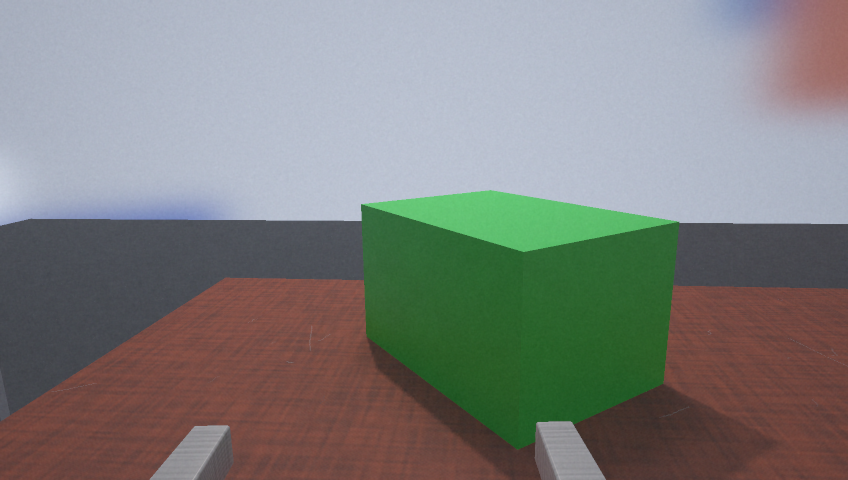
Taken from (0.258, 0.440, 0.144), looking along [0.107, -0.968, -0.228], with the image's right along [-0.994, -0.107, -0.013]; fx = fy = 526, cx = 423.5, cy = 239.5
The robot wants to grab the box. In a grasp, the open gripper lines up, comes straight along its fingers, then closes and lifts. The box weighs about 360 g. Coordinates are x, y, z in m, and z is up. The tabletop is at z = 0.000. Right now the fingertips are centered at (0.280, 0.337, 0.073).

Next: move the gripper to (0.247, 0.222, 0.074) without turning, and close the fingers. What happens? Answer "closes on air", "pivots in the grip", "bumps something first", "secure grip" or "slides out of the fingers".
slides out of the fingers

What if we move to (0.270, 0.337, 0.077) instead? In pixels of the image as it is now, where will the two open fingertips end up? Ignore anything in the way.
(273, 431) and (582, 428)
